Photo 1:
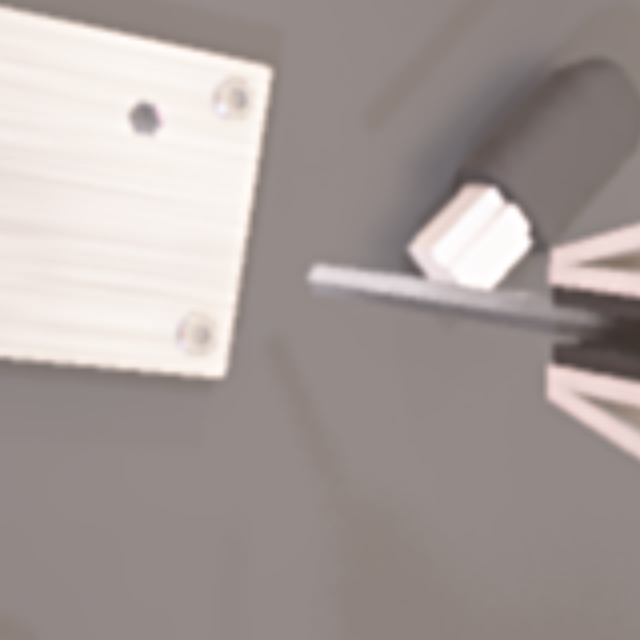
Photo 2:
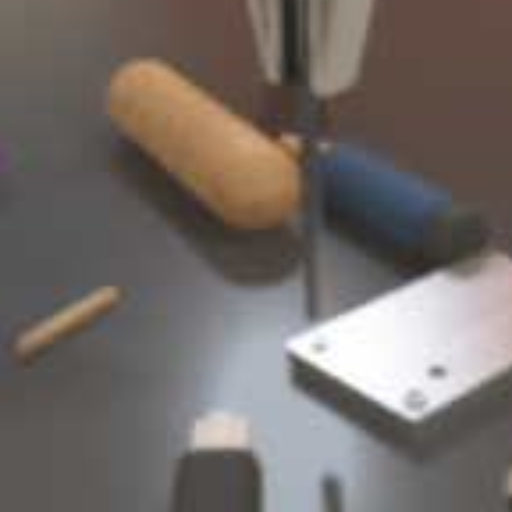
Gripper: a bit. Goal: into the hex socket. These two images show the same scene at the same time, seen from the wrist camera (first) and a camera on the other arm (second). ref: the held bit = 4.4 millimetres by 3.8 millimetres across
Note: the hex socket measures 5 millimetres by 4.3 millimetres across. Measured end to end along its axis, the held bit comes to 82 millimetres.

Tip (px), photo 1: (321, 278)
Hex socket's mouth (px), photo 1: (146, 118)
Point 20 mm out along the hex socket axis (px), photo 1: (214, 119)
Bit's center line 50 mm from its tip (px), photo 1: (553, 315)
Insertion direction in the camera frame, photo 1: [-0.59, -0.03, 0.81]
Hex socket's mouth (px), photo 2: (436, 371)
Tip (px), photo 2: (315, 317)
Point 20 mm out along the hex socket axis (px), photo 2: (438, 298)
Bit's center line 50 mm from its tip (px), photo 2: (308, 112)
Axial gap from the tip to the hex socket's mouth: 16.2 mm
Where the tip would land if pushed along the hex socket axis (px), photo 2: (318, 376)
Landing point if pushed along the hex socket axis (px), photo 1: (263, 269)
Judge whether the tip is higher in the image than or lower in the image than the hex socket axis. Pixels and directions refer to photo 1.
Lower
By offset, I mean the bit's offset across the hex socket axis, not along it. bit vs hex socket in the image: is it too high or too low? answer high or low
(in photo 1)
low
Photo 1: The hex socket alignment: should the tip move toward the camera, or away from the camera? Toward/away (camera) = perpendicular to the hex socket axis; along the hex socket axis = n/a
Toward
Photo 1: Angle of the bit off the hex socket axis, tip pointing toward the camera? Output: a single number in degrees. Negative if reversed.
0.0
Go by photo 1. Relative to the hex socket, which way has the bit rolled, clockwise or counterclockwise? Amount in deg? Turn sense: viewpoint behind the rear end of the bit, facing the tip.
Hard to tell from this view: probably between 18.0° clockwise and 14.0° counterclockwise. A closer look or another angle would help.
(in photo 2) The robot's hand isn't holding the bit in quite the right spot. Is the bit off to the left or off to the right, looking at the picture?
It's off to the left.
